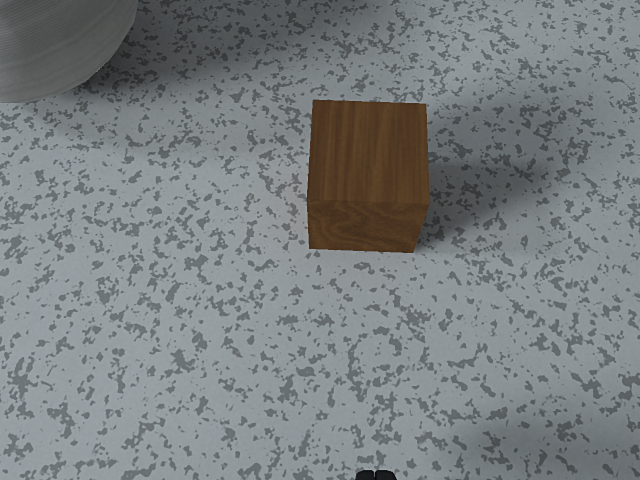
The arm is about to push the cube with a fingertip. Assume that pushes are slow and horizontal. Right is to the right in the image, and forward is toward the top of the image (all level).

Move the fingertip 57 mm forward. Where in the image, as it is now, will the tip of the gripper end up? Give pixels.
(365, 211)

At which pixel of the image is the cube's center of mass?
(365, 179)

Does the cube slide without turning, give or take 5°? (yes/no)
yes

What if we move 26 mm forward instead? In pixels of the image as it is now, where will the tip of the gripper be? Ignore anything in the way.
(371, 344)
